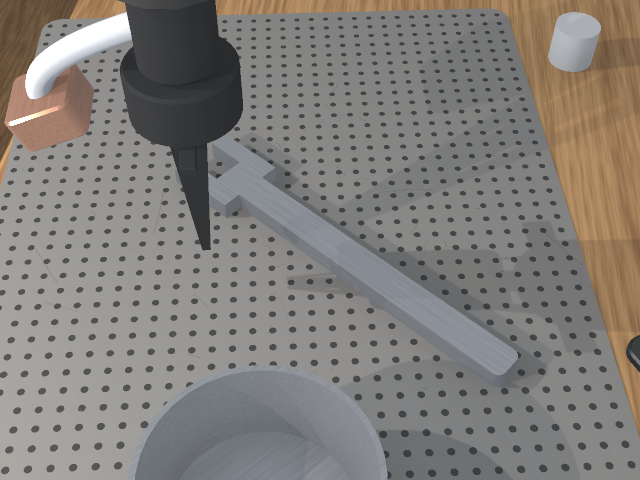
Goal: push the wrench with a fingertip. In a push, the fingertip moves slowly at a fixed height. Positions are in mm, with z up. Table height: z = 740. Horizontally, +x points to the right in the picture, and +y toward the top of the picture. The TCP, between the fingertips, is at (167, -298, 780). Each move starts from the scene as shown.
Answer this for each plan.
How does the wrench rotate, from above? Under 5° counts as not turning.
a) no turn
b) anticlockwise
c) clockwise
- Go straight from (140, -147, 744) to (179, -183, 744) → a
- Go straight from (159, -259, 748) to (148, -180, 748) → c
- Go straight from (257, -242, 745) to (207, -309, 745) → b
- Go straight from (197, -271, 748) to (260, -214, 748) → c
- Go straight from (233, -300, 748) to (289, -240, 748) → b
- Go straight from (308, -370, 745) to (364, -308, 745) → b
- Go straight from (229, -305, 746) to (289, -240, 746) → b
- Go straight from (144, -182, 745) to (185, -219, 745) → a
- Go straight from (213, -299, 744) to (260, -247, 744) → c
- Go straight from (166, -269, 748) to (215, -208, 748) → c
